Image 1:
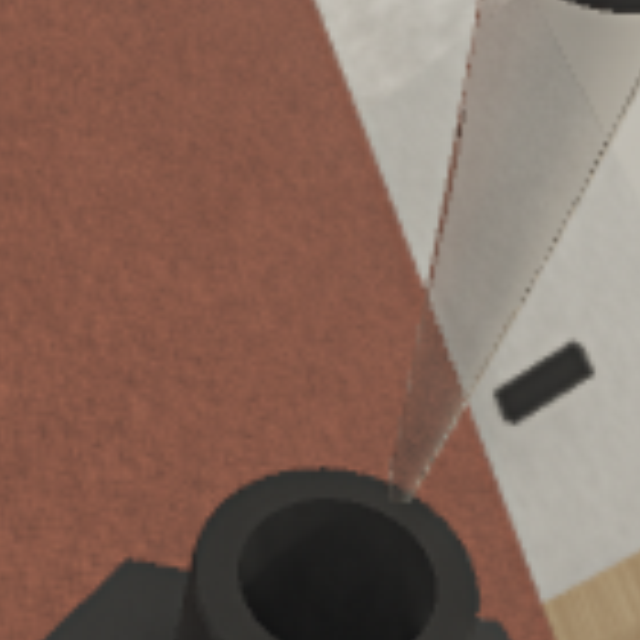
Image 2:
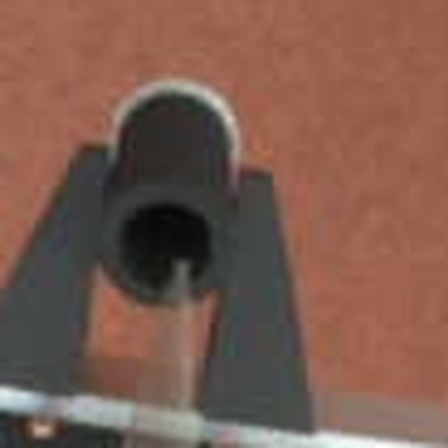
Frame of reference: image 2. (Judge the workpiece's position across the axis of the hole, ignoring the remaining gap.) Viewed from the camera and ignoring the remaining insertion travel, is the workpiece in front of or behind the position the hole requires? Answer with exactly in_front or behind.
in_front
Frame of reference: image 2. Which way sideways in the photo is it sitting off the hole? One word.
right
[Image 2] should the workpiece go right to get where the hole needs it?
no
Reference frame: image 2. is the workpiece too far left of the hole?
no
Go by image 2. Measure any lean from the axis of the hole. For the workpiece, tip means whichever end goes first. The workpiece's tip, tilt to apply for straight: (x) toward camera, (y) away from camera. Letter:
y
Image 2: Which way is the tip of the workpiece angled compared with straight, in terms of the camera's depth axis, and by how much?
Toward the camera, 8°
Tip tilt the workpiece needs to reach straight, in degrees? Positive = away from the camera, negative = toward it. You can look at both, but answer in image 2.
+8°
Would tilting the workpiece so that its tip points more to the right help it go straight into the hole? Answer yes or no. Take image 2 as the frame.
no
